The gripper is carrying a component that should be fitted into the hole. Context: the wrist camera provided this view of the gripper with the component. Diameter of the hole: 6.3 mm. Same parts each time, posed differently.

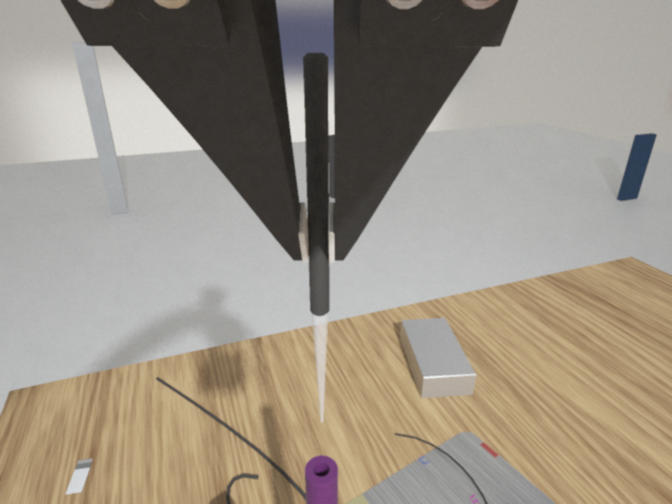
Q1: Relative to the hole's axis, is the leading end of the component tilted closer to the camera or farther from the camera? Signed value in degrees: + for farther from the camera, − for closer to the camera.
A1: 0
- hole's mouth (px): [321, 469]
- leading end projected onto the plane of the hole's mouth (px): [322, 458]
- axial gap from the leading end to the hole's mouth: 19.1 mm

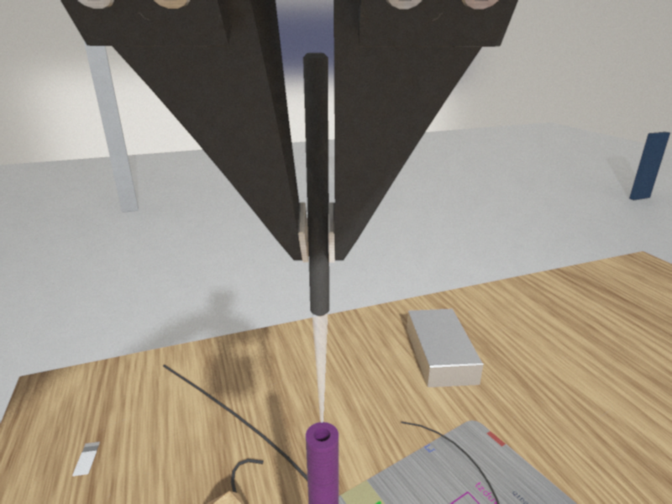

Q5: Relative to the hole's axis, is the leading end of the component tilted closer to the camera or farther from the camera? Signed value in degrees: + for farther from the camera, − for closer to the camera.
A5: 0
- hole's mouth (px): [322, 434]
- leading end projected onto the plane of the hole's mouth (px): [322, 434]
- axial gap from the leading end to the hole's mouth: 6.6 mm

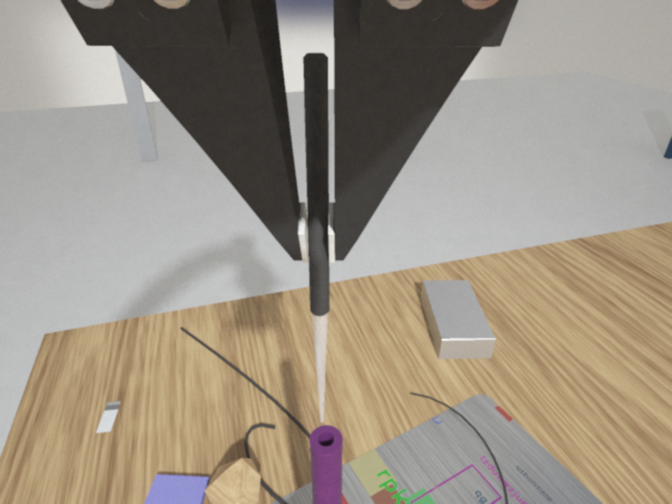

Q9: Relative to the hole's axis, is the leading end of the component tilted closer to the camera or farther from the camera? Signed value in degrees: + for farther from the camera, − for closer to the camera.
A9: -6
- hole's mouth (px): [326, 439]
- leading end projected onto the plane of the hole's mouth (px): [322, 438]
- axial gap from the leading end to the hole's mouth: 9.9 mm

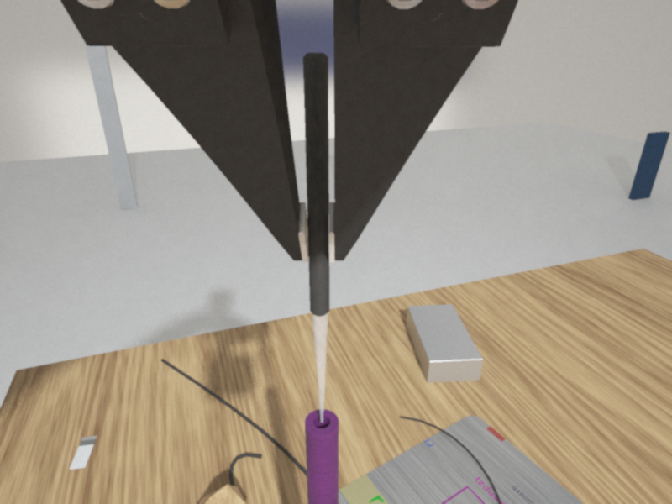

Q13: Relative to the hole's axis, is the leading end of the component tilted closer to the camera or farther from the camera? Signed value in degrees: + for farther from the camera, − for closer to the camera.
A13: 0
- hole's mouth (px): [321, 421]
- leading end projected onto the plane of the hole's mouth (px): [321, 421]
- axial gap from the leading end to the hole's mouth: 0.2 mm

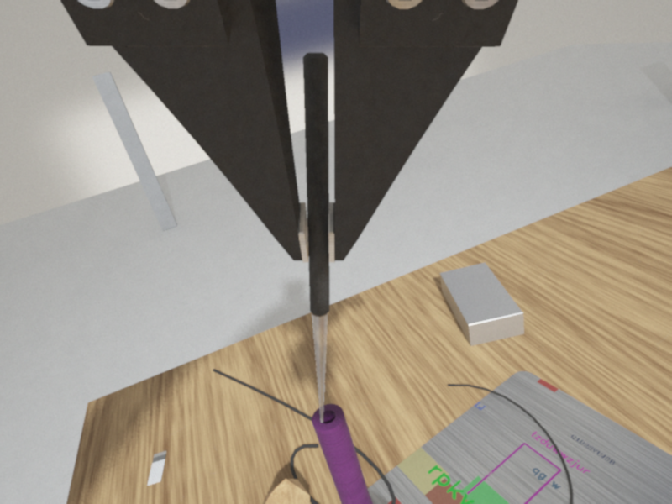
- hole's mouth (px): [327, 416]
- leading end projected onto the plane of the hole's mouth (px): [323, 426]
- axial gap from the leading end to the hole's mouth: 2.7 mm

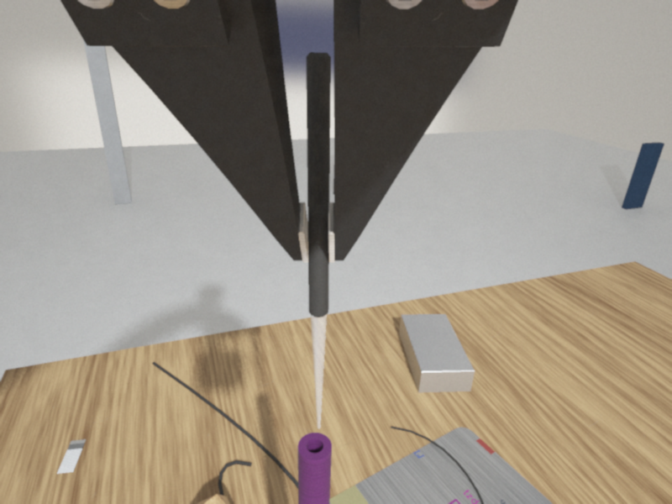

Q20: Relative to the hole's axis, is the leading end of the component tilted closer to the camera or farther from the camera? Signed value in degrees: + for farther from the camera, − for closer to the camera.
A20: -3
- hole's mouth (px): [314, 445]
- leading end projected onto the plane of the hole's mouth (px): [318, 444]
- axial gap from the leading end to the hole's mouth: 8.4 mm

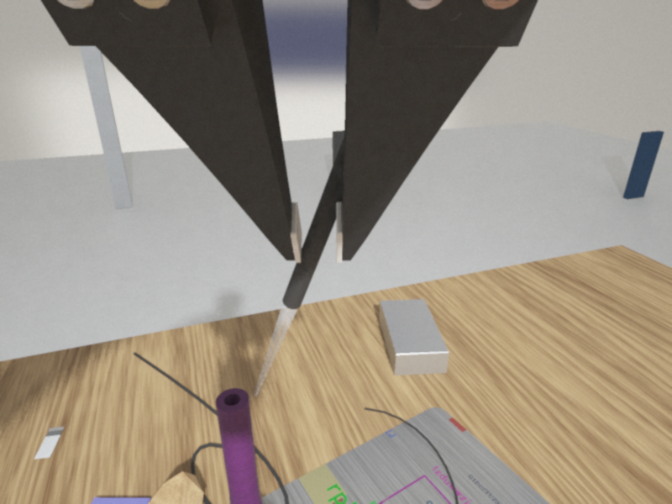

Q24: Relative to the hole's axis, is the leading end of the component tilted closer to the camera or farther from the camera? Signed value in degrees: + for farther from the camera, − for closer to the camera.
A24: 13
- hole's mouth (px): [232, 399]
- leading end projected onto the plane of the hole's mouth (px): [255, 399]
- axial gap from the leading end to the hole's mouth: 1.9 mm

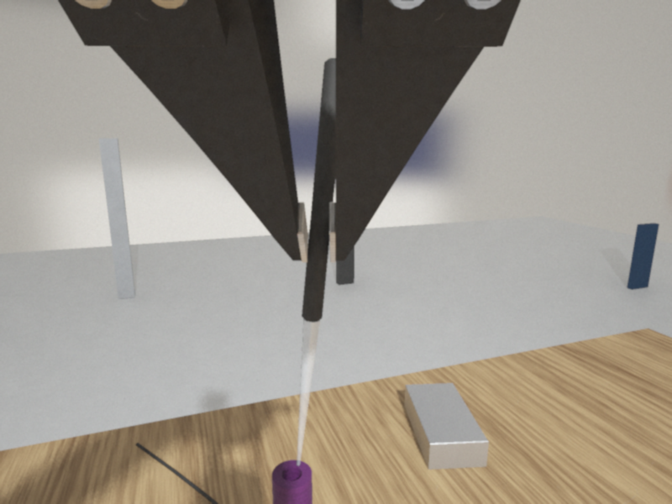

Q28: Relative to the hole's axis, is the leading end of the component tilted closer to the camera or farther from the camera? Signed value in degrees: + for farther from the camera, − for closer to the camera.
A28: -6
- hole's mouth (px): [291, 473]
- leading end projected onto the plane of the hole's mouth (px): [298, 465]
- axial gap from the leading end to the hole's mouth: 0.2 mm
